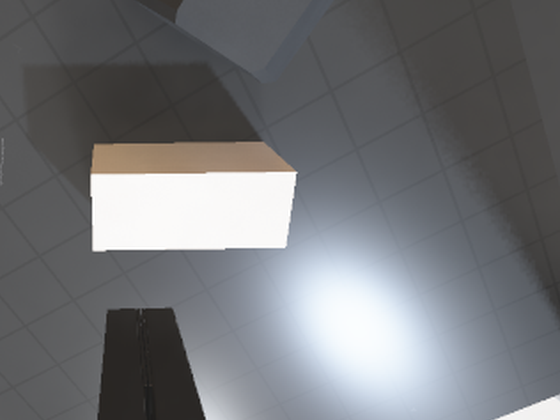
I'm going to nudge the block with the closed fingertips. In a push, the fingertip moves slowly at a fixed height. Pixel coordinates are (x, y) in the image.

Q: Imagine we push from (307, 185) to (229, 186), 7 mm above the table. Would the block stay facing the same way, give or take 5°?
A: Yes
